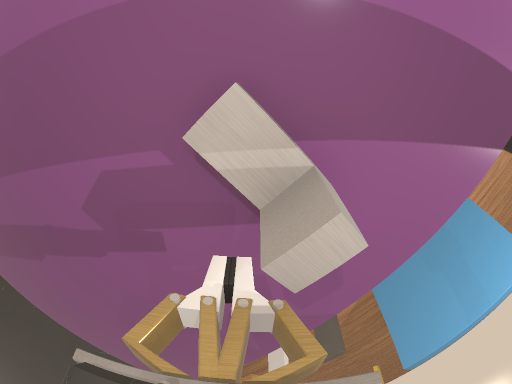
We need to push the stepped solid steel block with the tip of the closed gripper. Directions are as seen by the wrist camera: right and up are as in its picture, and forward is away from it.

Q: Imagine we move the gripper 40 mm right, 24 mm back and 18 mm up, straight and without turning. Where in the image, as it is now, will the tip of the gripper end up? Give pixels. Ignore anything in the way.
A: (314, 244)

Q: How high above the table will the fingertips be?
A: 42 mm

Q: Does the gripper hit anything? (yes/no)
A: yes
